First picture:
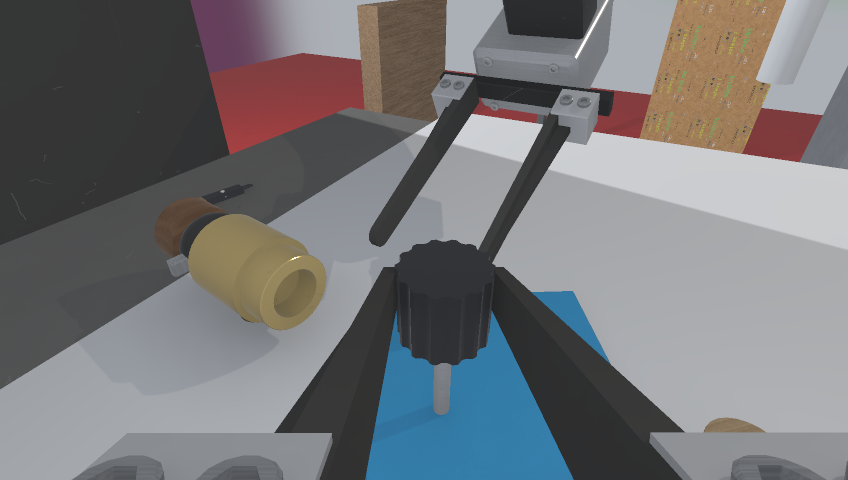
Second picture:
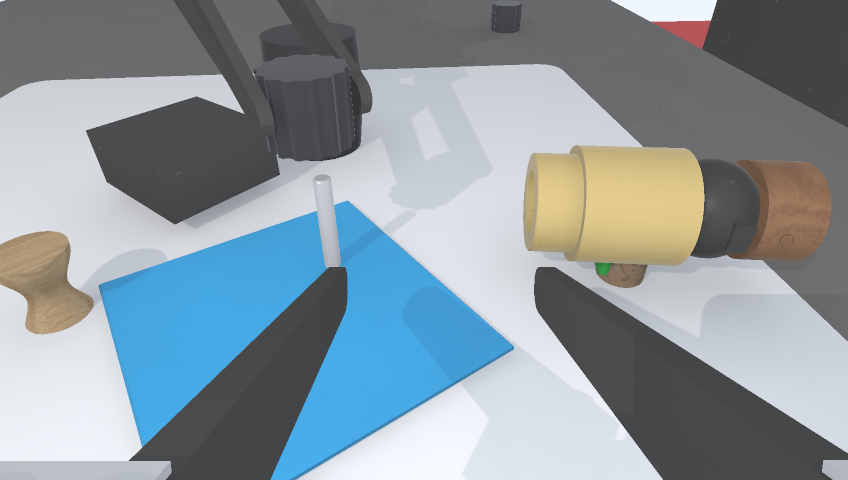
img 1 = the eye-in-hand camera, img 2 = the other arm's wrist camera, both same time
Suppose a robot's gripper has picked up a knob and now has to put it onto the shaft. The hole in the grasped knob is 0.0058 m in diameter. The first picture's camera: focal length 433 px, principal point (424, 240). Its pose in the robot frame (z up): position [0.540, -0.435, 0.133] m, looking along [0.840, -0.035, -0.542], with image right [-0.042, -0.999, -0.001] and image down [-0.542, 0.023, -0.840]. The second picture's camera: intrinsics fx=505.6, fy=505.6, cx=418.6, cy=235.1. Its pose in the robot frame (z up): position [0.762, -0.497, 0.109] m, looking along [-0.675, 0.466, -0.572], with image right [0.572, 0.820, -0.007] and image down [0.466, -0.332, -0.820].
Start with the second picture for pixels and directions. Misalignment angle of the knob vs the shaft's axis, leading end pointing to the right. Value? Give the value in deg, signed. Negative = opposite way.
0
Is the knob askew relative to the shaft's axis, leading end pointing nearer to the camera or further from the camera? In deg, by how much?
0 degrees
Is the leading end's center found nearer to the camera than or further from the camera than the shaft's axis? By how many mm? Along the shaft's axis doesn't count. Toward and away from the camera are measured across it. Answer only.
5.3 mm further
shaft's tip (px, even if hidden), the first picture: (443, 339)
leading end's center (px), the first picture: (443, 330)
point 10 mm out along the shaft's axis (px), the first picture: (444, 315)
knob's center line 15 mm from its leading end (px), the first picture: (444, 288)
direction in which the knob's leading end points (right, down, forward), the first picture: [0.00, 0.84, 0.54]
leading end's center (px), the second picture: (311, 142)
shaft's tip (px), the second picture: (321, 177)
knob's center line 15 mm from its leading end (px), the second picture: (305, 92)
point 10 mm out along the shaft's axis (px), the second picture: (317, 147)
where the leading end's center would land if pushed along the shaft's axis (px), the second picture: (315, 170)
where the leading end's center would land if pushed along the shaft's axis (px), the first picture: (442, 353)
